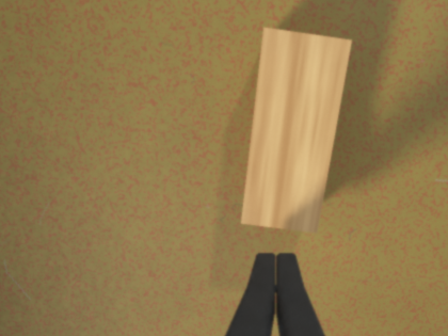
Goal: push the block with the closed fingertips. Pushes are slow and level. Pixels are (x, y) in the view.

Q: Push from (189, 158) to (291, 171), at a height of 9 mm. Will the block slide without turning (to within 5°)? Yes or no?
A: No
